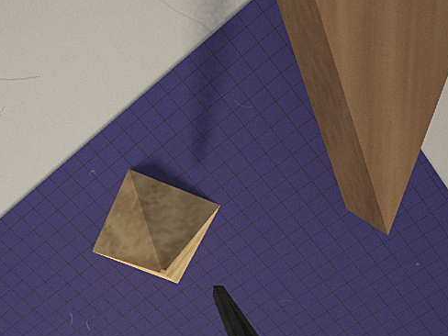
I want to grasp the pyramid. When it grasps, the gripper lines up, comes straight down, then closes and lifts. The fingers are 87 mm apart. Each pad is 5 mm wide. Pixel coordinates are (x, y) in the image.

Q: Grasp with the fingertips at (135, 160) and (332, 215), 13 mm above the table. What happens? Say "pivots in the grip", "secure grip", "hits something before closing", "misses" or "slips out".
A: misses
